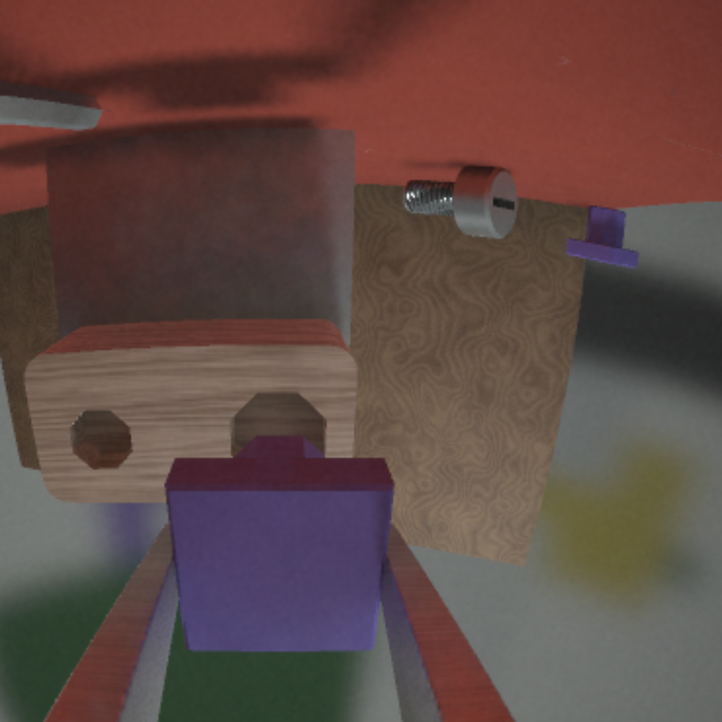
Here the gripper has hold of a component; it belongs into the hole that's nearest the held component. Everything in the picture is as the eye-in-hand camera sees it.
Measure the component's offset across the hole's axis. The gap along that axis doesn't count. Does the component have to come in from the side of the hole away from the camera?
Yes

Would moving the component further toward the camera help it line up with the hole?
Yes

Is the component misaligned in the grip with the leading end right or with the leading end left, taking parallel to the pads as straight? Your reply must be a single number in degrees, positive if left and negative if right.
0

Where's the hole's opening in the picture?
(278, 437)

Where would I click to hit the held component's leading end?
(279, 482)

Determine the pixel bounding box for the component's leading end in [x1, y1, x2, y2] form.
[230, 437, 329, 524]

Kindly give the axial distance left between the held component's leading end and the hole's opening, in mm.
23.3 mm

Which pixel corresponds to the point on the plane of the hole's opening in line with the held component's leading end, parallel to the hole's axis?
(279, 449)
